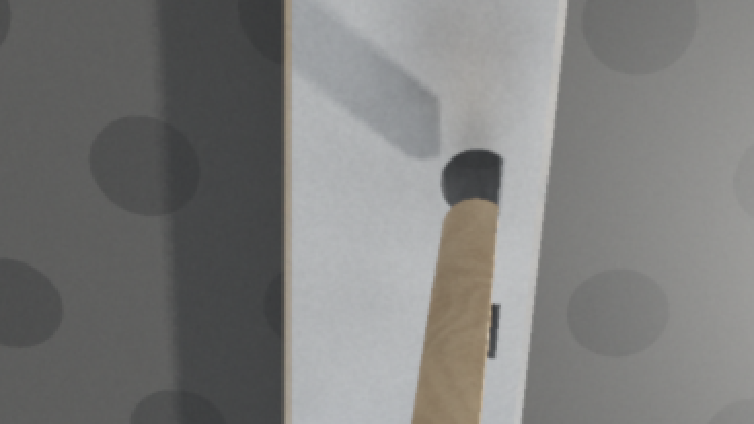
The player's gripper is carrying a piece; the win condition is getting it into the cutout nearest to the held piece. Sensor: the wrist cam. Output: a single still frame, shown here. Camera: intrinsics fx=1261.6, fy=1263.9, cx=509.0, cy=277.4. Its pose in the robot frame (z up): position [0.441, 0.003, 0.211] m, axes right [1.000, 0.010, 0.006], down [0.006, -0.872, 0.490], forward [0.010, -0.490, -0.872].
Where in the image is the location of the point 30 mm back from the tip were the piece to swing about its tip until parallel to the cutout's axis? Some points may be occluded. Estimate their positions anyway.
x=472, y=348

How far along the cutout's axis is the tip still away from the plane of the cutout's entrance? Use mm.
14 mm

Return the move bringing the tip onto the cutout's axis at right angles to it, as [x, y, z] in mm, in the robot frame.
[-0.2, -0.1, 0.0]

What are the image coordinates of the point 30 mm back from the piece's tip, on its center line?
x=461, y=370

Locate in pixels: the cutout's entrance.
x=477, y=185

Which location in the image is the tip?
x=477, y=229

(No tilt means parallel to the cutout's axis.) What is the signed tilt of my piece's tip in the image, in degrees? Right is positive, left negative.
2°

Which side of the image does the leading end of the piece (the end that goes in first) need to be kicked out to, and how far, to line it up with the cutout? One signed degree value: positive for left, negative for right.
2°

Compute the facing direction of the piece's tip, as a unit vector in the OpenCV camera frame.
[0.04, -0.58, 0.82]

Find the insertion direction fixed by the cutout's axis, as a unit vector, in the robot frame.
[0.00, 0.00, -1.00]

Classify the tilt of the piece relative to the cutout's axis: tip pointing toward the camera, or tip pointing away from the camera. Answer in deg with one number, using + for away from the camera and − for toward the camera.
-6

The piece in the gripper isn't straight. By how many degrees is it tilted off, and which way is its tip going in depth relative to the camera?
6°, tip toward the camera

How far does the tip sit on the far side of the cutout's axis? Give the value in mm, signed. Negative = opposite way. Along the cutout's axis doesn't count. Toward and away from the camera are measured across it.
0

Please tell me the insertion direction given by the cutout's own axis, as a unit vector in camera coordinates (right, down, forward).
[-0.01, -0.49, 0.87]

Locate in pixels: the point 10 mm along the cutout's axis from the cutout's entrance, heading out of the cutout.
x=476, y=215

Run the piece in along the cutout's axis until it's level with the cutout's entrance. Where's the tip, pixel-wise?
x=478, y=184

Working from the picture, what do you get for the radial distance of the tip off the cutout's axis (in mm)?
0 mm
